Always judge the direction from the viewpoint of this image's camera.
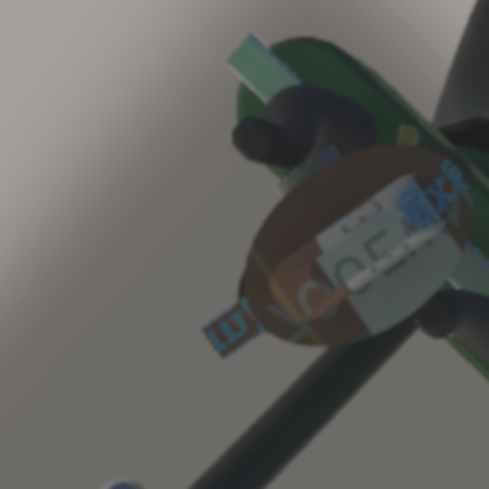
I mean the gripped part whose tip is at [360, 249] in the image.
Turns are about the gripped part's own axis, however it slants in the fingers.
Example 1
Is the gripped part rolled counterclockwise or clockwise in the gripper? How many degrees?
clockwise, 11°
